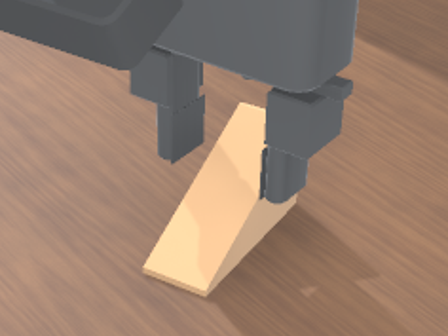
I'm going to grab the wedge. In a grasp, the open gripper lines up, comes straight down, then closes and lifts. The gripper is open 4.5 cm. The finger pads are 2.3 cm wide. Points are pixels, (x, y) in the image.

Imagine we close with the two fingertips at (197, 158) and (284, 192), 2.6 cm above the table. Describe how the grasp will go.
It's held firmly, and lifts cleanly.
